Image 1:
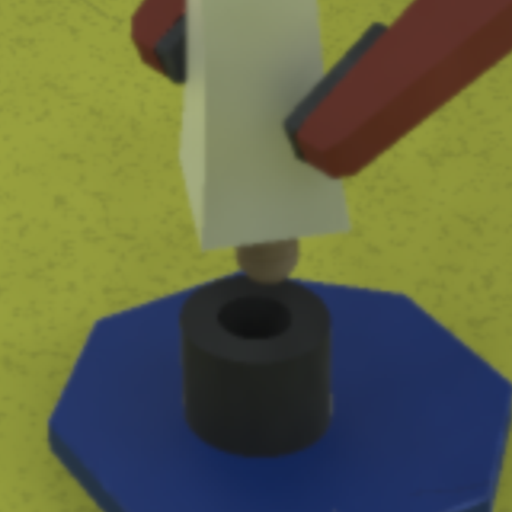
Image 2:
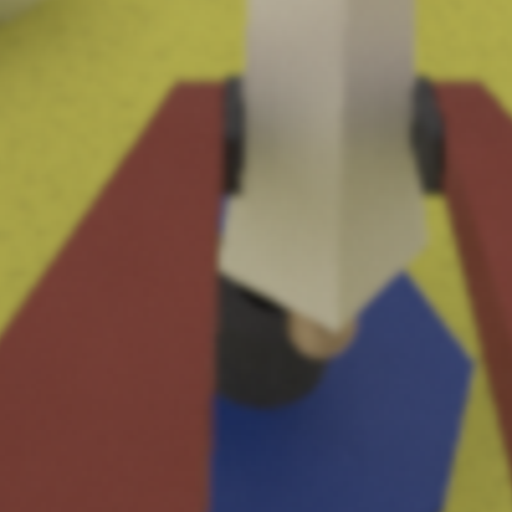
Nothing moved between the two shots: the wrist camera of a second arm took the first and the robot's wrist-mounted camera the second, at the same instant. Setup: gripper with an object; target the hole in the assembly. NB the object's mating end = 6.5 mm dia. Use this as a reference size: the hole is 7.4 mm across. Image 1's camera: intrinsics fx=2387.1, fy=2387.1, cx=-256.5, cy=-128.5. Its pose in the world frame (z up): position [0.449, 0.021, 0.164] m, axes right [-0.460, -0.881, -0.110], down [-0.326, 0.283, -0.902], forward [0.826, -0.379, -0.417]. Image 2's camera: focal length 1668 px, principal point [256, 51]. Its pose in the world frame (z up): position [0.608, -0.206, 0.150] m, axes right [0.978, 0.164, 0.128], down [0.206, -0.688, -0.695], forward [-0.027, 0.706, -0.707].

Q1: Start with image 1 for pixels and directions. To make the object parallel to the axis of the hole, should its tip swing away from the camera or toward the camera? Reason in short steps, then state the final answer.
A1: If it were straight, the object would be seen about 55° from end-on
It's seen about 43° from end-on
Its upper end leans 55 - 43 = 12° toward the camera, so its tip points away from the camera
Answer: Toward

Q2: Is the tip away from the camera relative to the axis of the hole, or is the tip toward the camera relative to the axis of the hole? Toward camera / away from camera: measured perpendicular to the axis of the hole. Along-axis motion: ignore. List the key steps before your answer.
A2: Image 1: tip at [267, 265], hole at [254, 317]
Image 2: tip at [321, 338], hole at [273, 280]
Let g be the gap along the axis, d the offset away from image 1's camera, and s the offset to the right in image 1
s ≈ 1.4 mm
In image 1 it looks 5.4 mm out along the axis: 0.81 g + 0.59 d = 5.4
In image 2 it looks -4.4 mm out along the axis: 0.61 g - 0.47 d - 0.64 s = -4.4
Solving: g = 0.6 mm, d = 8.3 mm
Answer: Away

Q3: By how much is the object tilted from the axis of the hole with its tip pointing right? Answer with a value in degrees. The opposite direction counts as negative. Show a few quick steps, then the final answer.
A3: Tip at [267, 265]
30 mm back along its center line: [254, 51]
If it were straight, that would be at [261, 13]
The difference has a component of 8.3 px left
At about 10.44 px/mm, that's 8.3 / 10.44 = 0.8 mm
Its upper end leans asin(0.8 / 30) = 2° that way, so its tip points right
Answer: 2
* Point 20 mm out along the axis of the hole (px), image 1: [250, 149]
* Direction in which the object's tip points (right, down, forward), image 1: [0.17, 0.79, 0.59]
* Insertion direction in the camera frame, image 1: [0.11, 0.90, 0.42]
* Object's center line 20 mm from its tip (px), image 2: [326, 179]
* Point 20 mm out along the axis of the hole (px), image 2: [303, 150]
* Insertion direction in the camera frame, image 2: [-0.13, 0.70, 0.71]
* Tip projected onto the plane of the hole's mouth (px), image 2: [320, 342]
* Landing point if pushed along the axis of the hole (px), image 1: [267, 271]

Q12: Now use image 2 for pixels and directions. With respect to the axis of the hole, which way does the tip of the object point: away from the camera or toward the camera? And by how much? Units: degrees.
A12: 8° toward

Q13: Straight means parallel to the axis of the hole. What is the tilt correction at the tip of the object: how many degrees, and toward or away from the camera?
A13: 8° away from the camera

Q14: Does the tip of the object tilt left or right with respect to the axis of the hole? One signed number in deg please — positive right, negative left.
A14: 9

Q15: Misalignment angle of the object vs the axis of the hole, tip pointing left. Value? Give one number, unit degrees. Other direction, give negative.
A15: -9
